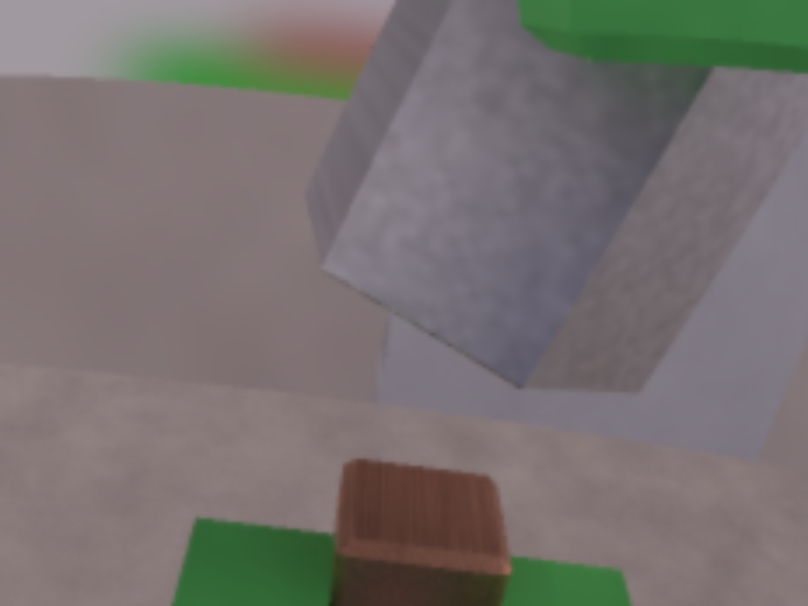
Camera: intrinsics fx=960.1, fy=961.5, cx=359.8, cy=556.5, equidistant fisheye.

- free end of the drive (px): (425, 504)
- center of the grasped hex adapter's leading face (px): (468, 291)
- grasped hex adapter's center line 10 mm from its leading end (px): (534, 171)
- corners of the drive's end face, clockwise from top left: (356, 458), (488, 475), (501, 556), (352, 537)
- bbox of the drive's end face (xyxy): [352, 458, 501, 556]
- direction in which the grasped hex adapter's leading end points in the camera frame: [-0.41, 0.72, 0.55]
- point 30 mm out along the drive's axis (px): (505, 106)
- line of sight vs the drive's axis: 57°
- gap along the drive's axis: 15.5 mm
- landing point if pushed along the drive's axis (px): (431, 472)

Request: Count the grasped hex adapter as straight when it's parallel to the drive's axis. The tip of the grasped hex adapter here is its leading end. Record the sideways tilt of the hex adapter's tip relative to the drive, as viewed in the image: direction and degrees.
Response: Left, 17°

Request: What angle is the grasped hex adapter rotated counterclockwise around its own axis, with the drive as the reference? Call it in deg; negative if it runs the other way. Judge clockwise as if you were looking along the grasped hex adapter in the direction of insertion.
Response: 9

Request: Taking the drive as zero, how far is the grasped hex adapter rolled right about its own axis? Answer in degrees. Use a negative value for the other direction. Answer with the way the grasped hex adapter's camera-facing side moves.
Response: 9

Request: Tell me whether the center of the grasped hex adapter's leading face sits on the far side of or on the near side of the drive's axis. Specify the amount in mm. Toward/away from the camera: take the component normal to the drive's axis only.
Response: far side, 4.7 mm
